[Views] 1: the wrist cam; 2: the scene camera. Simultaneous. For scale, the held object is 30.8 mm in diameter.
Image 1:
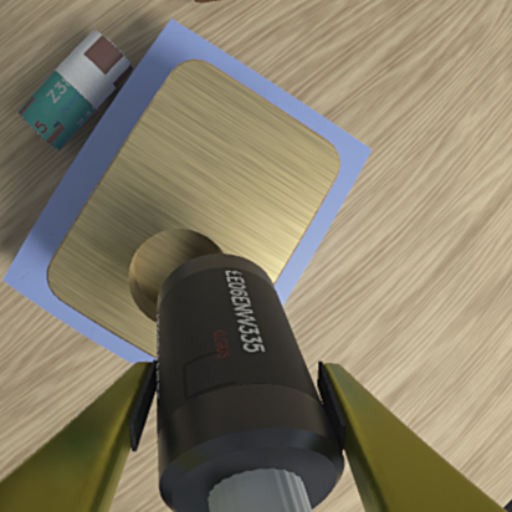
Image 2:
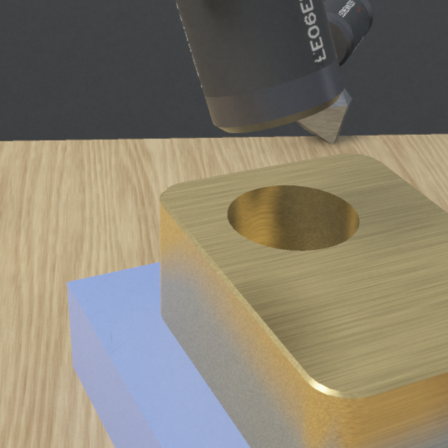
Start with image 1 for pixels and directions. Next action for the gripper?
Tilt the held object's rear end 22 deg toward the top of the picture, pivoting on its leading end. Shift the held object 8.7 mm to the left. Then slide it straight in.
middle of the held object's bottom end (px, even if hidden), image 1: [216, 301]
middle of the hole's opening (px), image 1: [180, 279]
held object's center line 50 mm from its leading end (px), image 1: [247, 453]
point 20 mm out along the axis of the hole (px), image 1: [181, 291]
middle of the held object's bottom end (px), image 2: [280, 112]
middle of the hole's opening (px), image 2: [293, 216]
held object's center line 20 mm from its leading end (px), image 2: [256, 25]
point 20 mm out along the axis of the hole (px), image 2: [298, 143]
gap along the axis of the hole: 30.6 mm
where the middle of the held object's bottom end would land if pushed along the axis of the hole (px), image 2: [273, 229]
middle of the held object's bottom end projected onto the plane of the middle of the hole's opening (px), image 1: [206, 281]
